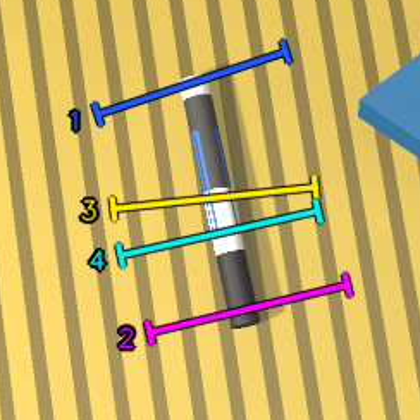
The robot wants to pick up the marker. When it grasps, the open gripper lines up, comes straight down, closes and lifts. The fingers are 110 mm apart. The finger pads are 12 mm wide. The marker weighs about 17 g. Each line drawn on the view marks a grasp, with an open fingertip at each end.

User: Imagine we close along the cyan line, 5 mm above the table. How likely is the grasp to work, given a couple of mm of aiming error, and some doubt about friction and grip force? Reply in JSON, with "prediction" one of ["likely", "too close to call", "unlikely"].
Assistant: {"prediction": "likely"}
